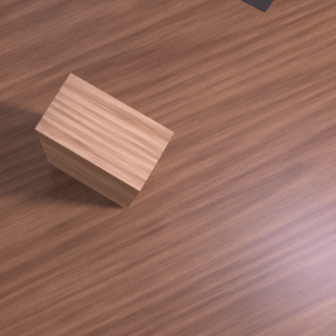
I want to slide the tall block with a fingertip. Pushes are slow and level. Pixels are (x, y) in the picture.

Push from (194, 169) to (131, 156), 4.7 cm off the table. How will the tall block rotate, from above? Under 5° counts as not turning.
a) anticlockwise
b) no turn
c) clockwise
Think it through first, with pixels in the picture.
In the picture, it goes mostly left.
The center of mass is at (102, 150).
The push's line passes through the center of mass.
Pushing left, through the center of mass, slides it with almost no turn.
Answer: b
